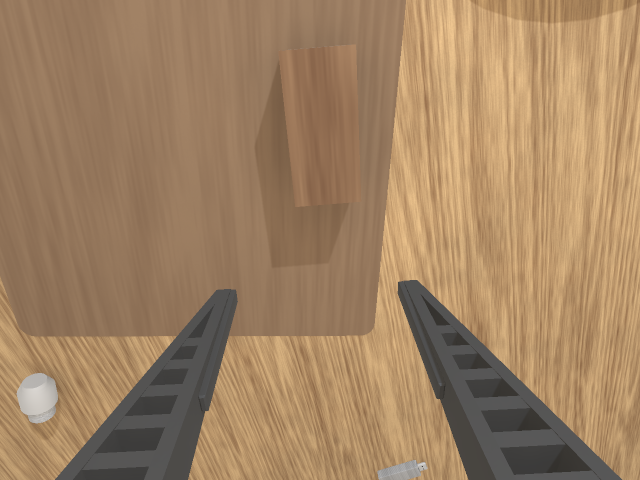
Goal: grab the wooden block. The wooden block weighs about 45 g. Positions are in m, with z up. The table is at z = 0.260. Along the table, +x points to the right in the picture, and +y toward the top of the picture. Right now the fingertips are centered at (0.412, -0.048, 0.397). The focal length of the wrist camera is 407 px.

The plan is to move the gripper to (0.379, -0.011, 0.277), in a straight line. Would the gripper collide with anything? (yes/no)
yes
